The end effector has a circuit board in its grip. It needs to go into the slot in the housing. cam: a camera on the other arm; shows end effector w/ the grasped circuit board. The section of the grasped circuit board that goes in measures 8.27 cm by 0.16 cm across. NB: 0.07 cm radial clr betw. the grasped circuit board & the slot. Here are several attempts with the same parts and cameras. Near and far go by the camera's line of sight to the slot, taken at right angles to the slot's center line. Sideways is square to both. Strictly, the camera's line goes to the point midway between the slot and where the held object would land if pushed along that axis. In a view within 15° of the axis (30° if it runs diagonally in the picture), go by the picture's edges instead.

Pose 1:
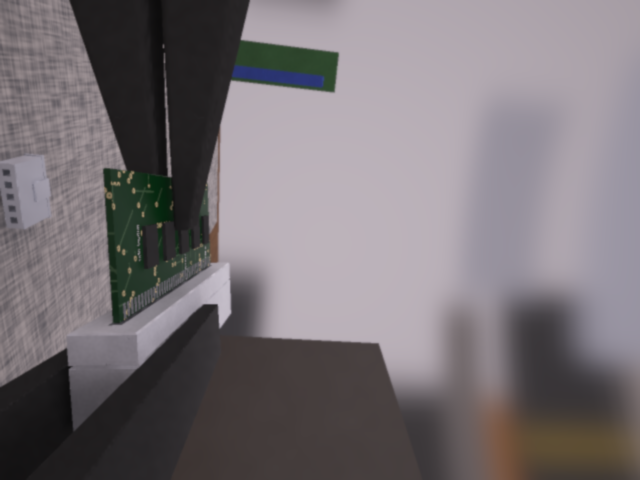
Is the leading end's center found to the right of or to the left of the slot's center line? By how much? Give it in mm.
0.0 mm

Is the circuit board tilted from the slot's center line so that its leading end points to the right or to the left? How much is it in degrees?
0 deg

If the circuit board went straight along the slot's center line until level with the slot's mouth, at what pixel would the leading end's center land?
(176, 285)

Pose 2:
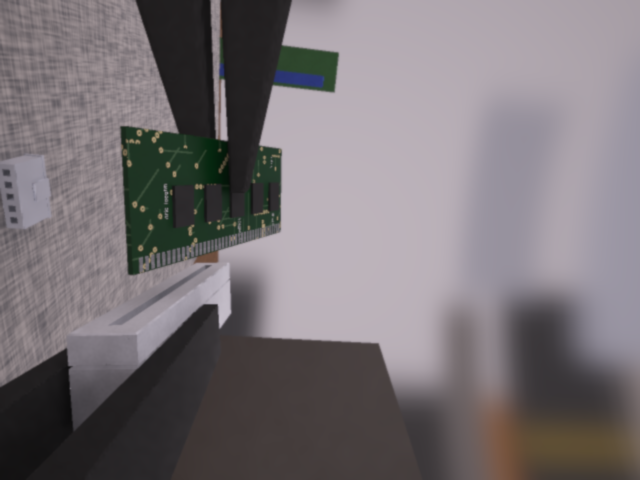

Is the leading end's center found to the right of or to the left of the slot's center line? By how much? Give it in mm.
right, 16.0 mm

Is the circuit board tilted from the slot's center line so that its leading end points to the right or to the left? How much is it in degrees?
left, 1 deg

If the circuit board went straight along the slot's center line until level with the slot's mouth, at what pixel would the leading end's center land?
(226, 282)

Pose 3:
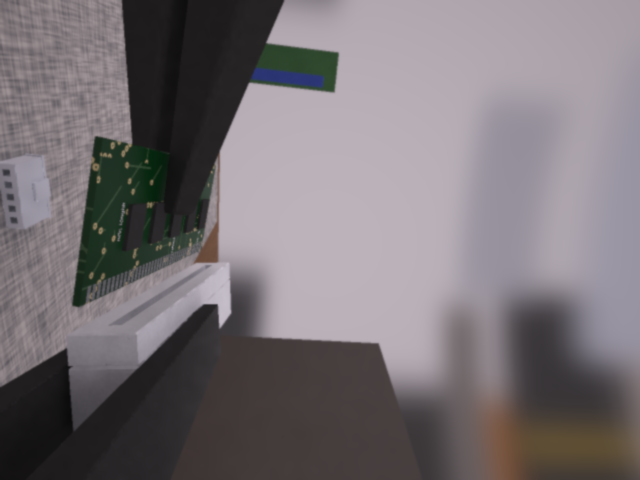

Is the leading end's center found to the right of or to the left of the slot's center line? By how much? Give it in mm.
left, 5.3 mm

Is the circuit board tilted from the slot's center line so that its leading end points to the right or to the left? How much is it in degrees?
left, 11 deg

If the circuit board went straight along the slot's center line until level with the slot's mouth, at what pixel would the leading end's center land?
(158, 291)

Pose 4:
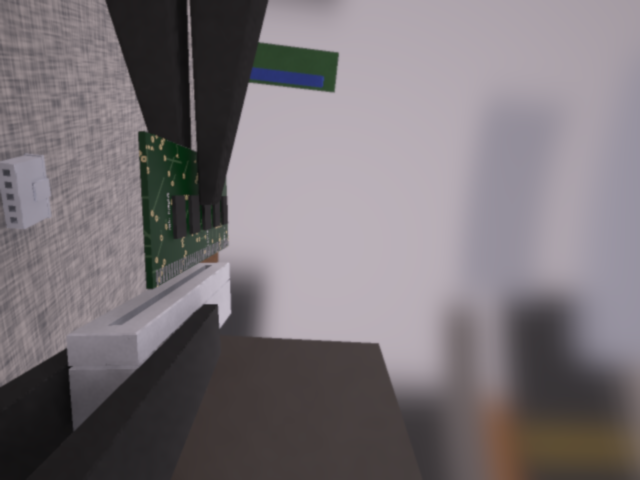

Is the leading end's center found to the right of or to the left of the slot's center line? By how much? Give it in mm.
right, 7.6 mm

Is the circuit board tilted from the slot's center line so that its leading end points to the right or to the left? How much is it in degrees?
0 deg

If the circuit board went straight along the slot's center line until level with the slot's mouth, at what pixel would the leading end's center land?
(200, 285)

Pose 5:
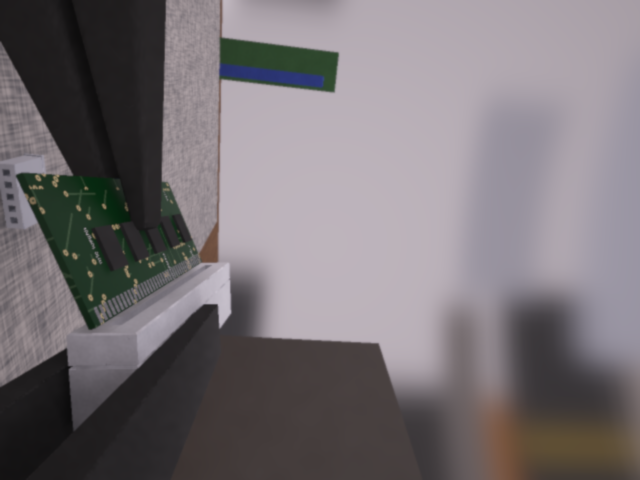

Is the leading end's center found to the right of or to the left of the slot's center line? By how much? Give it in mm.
left, 3.8 mm

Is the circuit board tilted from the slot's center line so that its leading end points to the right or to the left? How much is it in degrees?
right, 20 deg

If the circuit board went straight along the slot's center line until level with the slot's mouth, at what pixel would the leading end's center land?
(164, 290)

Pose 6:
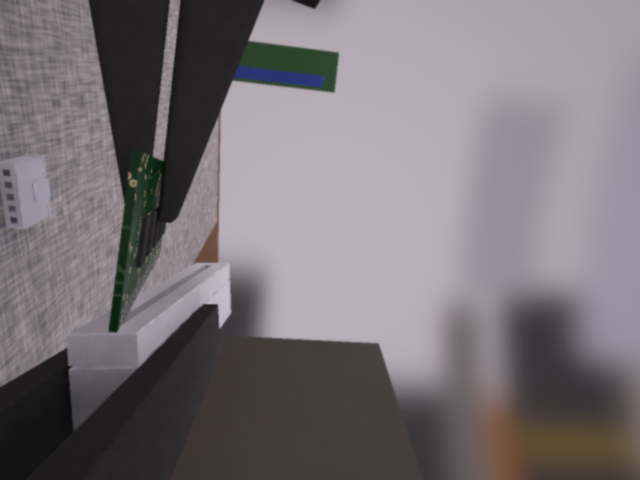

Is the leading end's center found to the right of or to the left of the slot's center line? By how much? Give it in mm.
left, 9.6 mm

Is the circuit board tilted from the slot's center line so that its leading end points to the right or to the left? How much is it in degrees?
left, 10 deg

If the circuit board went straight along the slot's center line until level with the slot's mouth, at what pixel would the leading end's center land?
(143, 297)

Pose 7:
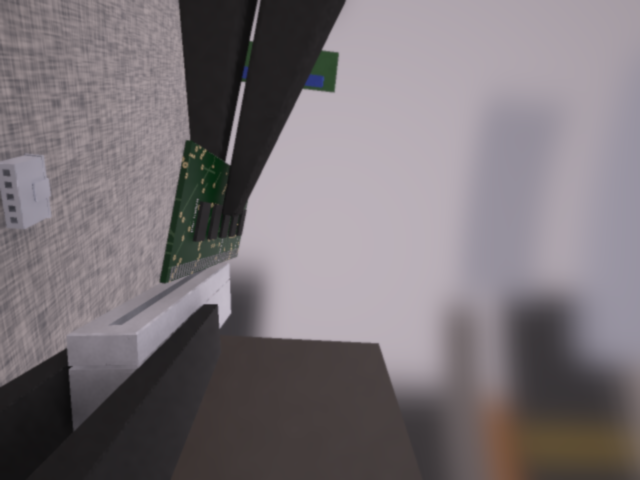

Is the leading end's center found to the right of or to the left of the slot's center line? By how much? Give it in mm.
right, 10.8 mm

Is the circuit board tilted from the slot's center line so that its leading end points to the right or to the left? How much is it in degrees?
left, 12 deg

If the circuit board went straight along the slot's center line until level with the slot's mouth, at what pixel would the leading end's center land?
(210, 281)

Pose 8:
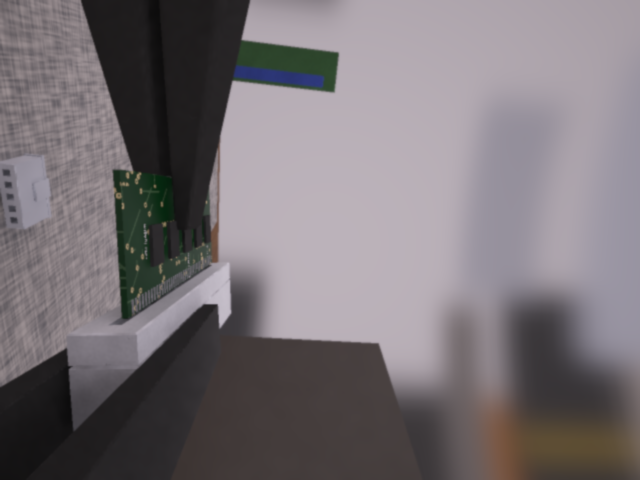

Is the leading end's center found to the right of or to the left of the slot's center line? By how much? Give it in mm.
right, 1.2 mm

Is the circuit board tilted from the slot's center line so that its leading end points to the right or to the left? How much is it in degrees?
0 deg

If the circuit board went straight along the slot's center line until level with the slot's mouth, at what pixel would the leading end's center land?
(180, 283)
